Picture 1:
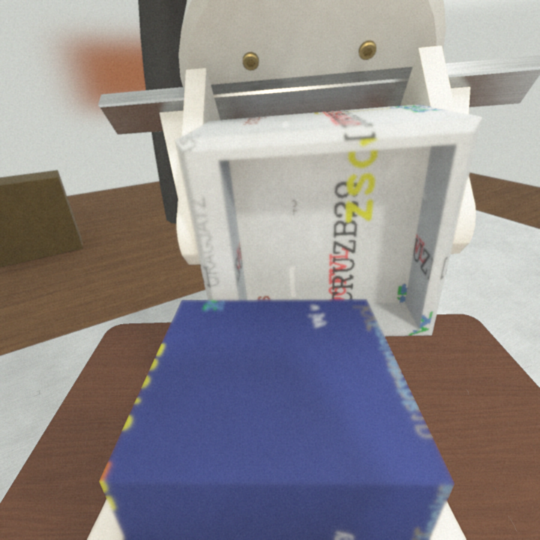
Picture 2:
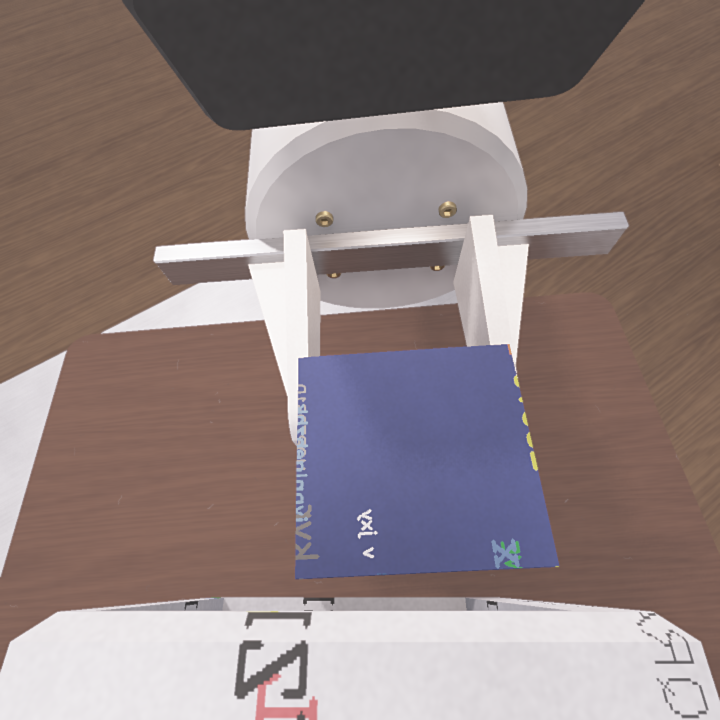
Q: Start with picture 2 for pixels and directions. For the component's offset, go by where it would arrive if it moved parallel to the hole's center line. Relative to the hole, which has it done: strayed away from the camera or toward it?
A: away
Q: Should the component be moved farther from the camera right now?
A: No
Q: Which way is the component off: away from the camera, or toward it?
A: away
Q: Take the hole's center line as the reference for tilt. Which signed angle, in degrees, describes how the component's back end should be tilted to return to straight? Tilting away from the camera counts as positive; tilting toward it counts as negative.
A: +3°
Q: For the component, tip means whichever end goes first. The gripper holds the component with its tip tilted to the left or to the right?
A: The tip is tilted to the right.
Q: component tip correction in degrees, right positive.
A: -2
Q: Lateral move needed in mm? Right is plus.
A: -13.0 mm
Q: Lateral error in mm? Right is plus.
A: 13.0 mm
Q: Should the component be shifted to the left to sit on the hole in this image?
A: Yes
